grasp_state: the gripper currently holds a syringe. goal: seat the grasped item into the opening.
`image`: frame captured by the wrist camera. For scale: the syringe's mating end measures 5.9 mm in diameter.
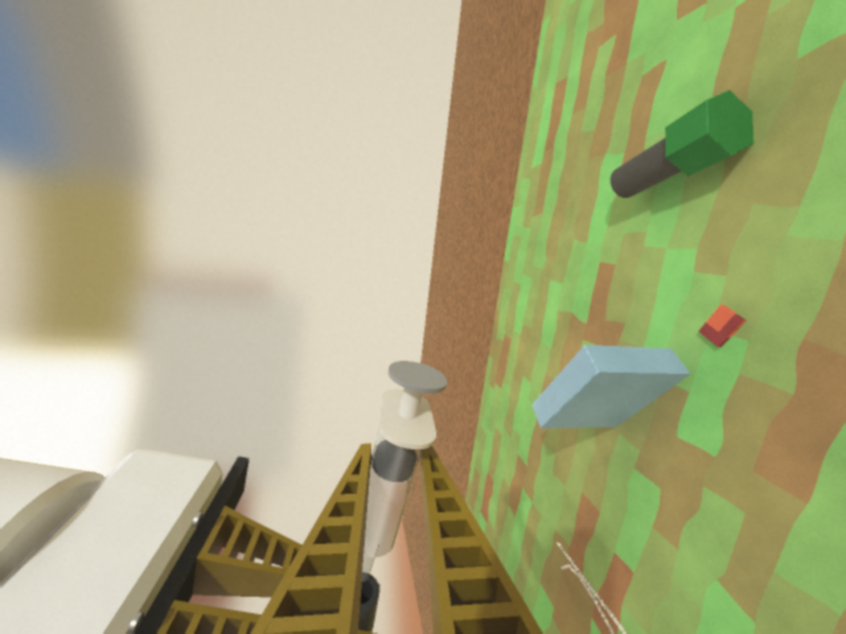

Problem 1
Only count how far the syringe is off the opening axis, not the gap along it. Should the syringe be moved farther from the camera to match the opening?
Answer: No

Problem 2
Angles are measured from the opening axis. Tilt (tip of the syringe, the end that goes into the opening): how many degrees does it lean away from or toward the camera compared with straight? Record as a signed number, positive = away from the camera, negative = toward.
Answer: -5.9°

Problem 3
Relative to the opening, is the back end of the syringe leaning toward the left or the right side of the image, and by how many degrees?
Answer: Toward the right side, 5.4 degrees

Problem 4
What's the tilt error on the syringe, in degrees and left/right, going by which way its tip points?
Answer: 5.4° left
